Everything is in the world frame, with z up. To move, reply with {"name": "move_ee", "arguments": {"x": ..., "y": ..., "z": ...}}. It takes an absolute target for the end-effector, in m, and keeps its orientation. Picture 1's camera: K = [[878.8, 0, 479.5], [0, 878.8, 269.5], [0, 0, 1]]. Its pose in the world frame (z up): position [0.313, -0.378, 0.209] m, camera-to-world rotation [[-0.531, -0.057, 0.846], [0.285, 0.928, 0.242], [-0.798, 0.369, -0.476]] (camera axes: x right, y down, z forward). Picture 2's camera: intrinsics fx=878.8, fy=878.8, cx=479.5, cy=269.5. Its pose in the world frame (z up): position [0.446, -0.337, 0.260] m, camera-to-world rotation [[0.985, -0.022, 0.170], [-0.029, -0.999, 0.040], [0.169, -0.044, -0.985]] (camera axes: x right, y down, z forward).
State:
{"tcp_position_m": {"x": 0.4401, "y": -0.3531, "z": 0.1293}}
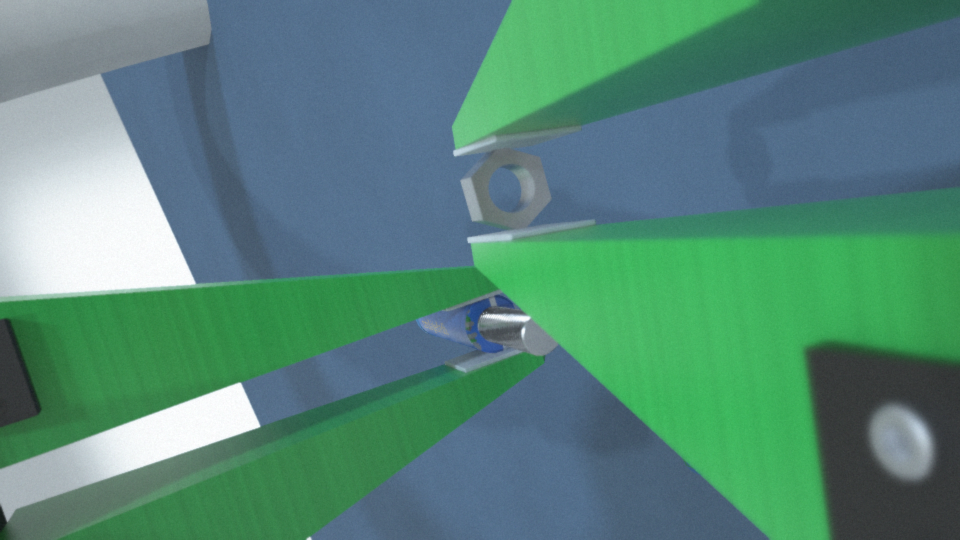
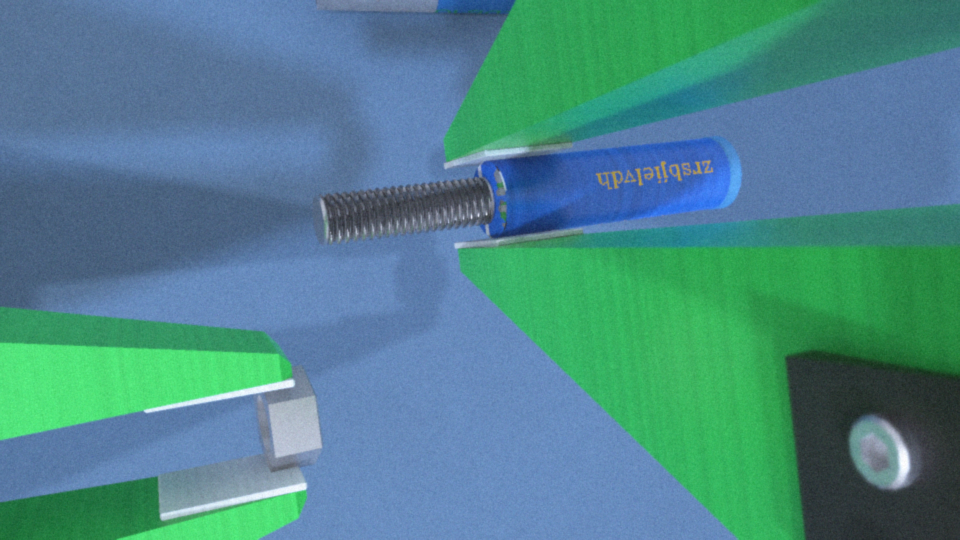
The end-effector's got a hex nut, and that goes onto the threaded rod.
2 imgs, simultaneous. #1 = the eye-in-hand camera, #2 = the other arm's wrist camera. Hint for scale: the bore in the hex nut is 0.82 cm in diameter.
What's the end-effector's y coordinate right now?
-0.3531 m
